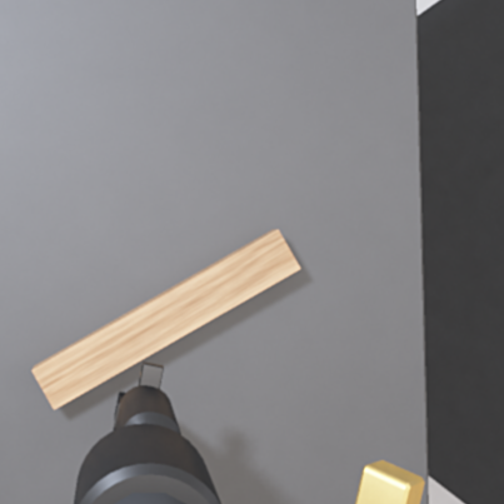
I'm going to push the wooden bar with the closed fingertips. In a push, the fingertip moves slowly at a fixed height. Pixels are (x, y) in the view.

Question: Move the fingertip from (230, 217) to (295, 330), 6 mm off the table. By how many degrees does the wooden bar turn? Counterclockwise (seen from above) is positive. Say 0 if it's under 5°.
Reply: -36
